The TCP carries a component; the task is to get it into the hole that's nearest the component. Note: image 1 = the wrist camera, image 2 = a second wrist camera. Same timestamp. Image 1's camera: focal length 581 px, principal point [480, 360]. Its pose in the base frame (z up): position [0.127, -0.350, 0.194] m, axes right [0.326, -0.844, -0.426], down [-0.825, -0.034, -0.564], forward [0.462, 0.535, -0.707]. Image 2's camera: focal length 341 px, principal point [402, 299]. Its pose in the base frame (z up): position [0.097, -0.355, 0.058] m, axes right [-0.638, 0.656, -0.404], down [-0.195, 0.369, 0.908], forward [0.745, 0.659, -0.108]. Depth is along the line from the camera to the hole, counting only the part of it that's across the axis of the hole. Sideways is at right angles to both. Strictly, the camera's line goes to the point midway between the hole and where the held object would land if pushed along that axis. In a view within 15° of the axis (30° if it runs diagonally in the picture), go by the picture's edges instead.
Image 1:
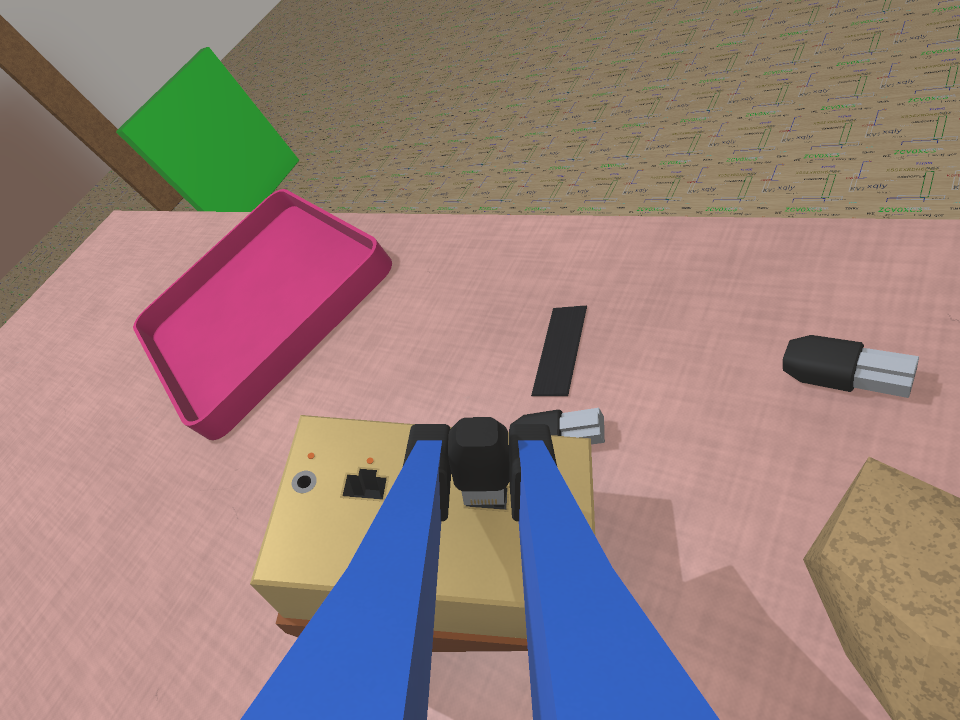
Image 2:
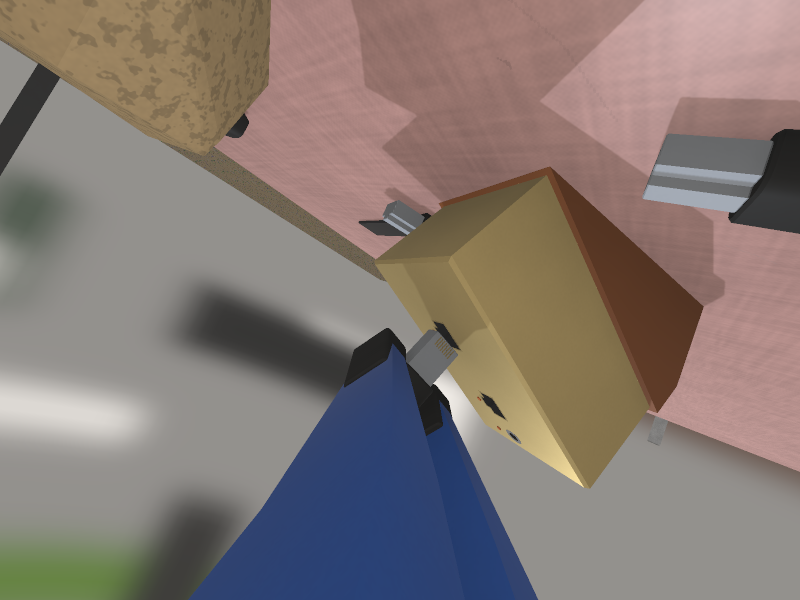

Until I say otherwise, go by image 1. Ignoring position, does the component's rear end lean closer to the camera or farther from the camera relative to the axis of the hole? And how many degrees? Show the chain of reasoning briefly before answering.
If it were straight, the component would be seen about 24° from end-on
It's seen about 24° from end-on
Its rear end leans 24 - 24 = 0°
Final answer: 0 deg
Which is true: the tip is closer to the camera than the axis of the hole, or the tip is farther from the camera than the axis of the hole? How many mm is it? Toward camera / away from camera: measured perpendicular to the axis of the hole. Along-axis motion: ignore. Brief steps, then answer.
Image 1: tip at [484, 494], hole at [486, 497]
Image 2: tip at [443, 341], hole at [446, 335]
Let g be the gap along the axis, d the offset away from image 1's camera, and s the offset to the right in image 1
s ≈ -0.9 mm
In image 1 it looks 0.7 mm out along the axis: 0.4 g + 0.92 d + 0.01 s = 0.7
In image 2 it looks 2.2 mm out along the axis: 0.95 g + 0.27 d - 0.16 s = 2.2
Solving: g = 2.2 mm, d = -0.2 mm
Final answer: Closer, 0.2 mm
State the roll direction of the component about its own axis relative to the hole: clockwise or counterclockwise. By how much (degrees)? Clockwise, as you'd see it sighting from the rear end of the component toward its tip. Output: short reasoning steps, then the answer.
Across its tip, its midline runs from [464, 494] to [504, 493]
Matched to the hole, that would run from [464, 493] to [504, 495]
So it's rolled about 4° counterclockwise
Final answer: Counterclockwise, 4 deg
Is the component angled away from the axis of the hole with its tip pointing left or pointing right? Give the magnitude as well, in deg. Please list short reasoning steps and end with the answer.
Tip at [484, 494]
30 mm back along its center line: [478, 444]
If it were straight, that would be at [488, 445]
The difference has a component of 10.6 px left
At about 4.01 px/mm, that's 10.6 / 4.01 = 2.6 mm
Its rear end leans asin(2.6 / 30) = 5° that way, so its tip points right
Final answer: Right, 5 deg
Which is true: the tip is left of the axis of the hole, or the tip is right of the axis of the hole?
Left
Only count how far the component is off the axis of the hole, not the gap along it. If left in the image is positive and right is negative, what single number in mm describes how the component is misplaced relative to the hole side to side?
+0.9 mm
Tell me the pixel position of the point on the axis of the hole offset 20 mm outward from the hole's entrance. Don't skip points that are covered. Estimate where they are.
[490, 466]
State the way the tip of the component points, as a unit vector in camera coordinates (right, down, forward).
[0.05, 0.60, 0.80]
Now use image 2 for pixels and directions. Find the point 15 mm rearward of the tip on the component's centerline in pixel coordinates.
[414, 373]
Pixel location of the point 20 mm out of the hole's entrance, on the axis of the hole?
[404, 374]
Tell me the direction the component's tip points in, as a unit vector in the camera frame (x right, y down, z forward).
[0.68, -0.69, 0.26]
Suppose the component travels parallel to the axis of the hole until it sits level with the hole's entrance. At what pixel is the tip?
[448, 337]
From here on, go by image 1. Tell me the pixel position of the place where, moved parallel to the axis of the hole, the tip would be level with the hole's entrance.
[483, 497]
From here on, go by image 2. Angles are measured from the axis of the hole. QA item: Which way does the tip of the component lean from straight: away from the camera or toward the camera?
The tip leans 3° toward the camera.
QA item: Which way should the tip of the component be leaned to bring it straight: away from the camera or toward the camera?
The tip should be leaned 3° away from the camera.
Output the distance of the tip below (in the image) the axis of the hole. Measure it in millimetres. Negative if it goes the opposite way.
+0.9
